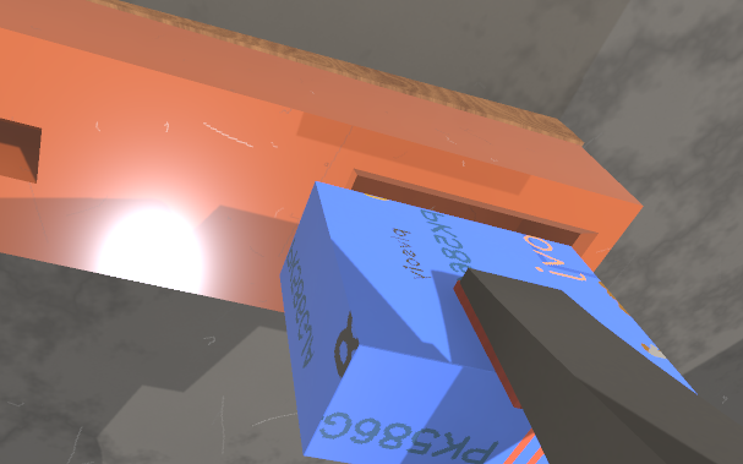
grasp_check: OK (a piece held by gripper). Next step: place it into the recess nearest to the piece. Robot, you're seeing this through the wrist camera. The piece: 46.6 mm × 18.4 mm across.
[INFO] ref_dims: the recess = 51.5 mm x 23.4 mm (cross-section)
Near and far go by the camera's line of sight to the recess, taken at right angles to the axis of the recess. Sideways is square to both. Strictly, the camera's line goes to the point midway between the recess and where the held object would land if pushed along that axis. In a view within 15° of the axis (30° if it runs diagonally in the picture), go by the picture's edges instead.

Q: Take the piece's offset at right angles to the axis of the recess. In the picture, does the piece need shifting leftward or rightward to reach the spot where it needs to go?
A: It needs shifting rightward.

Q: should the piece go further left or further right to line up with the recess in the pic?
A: further right

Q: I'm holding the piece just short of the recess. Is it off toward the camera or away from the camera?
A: It's off toward the camera.

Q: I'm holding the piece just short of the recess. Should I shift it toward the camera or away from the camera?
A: I should shift it away from the camera.
